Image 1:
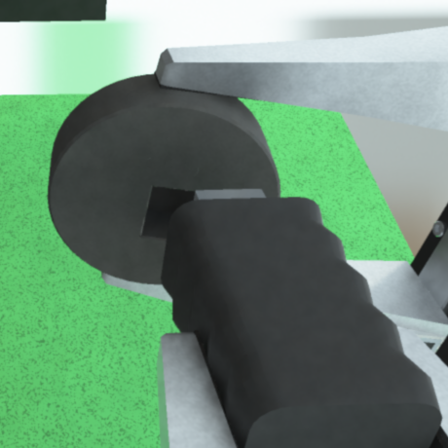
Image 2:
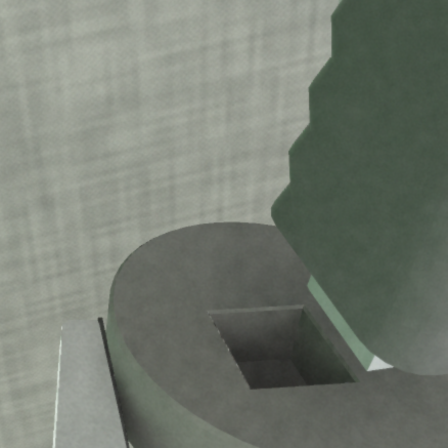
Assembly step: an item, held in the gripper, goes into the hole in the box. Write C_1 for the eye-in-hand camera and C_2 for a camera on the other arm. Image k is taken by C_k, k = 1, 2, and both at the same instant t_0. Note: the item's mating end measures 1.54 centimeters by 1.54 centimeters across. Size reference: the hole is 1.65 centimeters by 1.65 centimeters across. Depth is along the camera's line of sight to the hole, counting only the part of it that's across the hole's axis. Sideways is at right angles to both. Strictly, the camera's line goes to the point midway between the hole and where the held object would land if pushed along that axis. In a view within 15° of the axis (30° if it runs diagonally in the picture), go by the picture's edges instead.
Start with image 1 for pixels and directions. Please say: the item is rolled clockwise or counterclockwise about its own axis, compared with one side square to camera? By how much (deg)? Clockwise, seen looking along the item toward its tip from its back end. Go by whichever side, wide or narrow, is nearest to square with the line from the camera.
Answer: 26.9° clockwise

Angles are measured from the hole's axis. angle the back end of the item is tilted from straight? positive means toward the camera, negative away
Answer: -3.3°

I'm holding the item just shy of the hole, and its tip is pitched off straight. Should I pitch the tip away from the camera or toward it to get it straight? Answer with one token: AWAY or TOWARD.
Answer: AWAY

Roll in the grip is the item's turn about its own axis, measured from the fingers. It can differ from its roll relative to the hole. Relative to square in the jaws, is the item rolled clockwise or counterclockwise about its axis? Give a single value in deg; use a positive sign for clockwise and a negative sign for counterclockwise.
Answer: 0.0

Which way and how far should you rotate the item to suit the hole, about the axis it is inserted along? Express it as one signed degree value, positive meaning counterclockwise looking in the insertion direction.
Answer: -4.5°

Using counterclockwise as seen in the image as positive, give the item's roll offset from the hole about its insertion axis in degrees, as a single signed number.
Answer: 4.5

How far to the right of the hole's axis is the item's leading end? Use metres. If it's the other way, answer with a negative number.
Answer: 0.010

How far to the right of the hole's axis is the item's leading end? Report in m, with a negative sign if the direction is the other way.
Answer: 0.010

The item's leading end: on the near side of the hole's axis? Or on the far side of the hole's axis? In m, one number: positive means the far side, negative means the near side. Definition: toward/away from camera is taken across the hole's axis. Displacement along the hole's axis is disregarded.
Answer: -0.007

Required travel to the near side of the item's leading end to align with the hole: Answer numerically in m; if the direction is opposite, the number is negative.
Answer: -0.007
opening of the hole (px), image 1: (178,216)
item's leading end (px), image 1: (222,213)
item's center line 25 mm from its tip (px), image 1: (258,291)
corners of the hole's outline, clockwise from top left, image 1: (152,187), (218,195), (204,244), (141,236)
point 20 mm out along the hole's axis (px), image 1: (187,270)
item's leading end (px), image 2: (382,322)
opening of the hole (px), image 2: (278,344)
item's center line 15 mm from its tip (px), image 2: (416,250)
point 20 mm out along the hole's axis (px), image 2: (302,243)
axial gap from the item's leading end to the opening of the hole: 0.010 m
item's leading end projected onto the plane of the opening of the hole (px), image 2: (366,374)
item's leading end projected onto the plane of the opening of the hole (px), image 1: (216,187)
